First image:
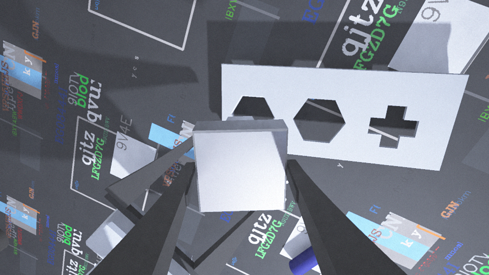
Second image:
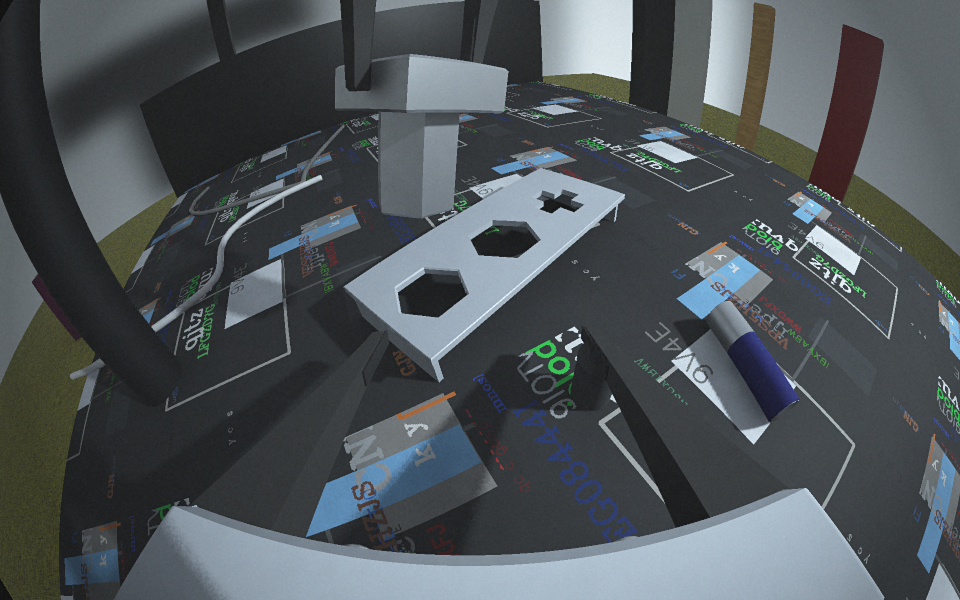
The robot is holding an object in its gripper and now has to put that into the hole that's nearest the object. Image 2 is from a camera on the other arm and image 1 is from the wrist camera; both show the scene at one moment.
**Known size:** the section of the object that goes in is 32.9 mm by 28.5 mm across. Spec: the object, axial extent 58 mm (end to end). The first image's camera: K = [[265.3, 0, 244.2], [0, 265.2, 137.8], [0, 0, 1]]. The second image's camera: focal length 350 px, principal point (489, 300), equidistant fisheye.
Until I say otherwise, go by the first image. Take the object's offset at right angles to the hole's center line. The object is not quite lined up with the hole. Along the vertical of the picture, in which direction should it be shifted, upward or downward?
Upward

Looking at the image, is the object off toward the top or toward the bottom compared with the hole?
It's off toward the bottom of the image.

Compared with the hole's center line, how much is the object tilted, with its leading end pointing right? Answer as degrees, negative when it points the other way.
-15

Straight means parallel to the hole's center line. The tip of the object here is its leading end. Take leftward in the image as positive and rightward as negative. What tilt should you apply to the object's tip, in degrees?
-15°

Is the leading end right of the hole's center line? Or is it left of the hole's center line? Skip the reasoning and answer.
right

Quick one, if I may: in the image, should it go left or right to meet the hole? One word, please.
left

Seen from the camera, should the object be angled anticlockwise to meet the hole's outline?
No

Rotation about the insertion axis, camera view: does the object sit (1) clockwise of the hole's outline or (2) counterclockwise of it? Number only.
2

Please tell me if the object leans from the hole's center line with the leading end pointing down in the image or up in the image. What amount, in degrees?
0 deg

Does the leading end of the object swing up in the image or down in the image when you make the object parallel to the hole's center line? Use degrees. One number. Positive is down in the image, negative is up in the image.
0
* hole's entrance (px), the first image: (252, 115)
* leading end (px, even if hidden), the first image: (240, 135)
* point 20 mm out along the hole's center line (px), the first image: (247, 122)
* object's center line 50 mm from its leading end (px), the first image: (241, 166)
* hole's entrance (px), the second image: (430, 290)
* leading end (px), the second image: (414, 206)
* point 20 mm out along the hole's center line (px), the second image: (422, 257)
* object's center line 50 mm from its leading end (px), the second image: (419, 82)
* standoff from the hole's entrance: 46.6 mm
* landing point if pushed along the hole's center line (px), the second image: (434, 290)
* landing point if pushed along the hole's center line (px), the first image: (253, 117)
